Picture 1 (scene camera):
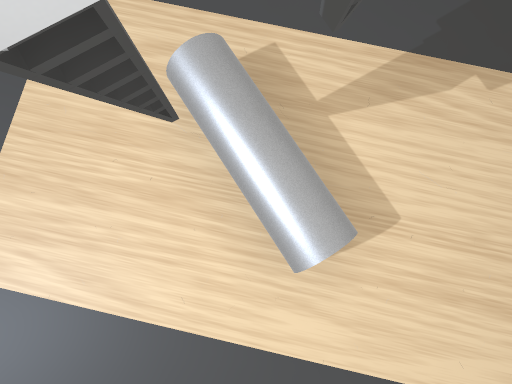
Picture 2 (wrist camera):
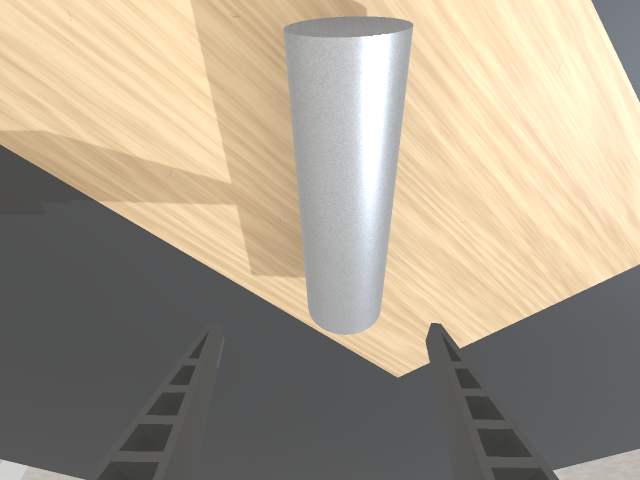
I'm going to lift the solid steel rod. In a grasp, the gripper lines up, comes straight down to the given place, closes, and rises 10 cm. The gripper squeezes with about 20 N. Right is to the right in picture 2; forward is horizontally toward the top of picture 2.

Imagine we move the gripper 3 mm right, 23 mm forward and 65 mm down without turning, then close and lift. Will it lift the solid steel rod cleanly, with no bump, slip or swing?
Yes.

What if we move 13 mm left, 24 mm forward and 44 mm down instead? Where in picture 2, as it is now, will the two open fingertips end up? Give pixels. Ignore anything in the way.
[205, 209] and [384, 210]

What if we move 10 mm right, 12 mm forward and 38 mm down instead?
[260, 239] and [437, 240]

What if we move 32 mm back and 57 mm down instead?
[256, 280] and [393, 281]

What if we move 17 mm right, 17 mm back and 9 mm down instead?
[274, 337] and [455, 339]
